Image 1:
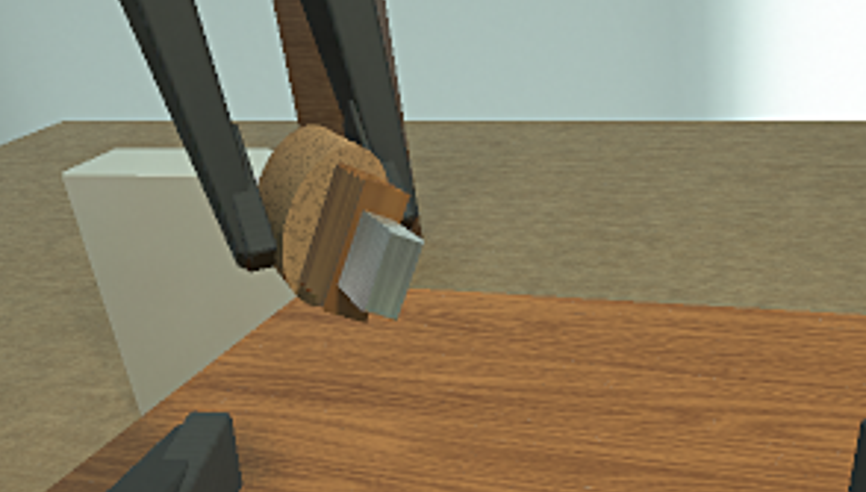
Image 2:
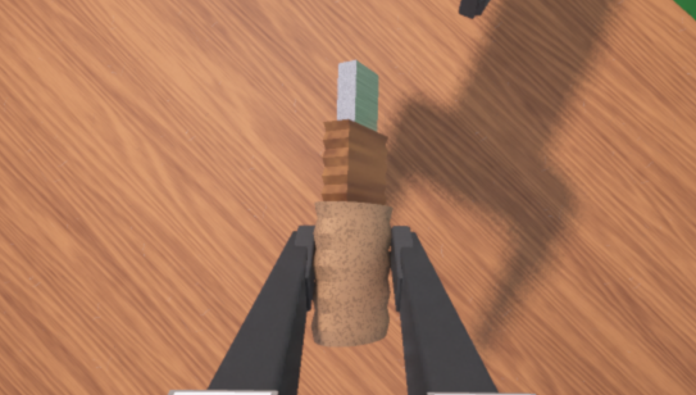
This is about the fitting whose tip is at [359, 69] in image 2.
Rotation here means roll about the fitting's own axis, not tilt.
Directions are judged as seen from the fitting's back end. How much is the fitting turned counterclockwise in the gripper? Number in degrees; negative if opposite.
+31

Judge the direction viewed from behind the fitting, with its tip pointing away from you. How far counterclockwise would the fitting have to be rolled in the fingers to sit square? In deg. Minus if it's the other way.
-31
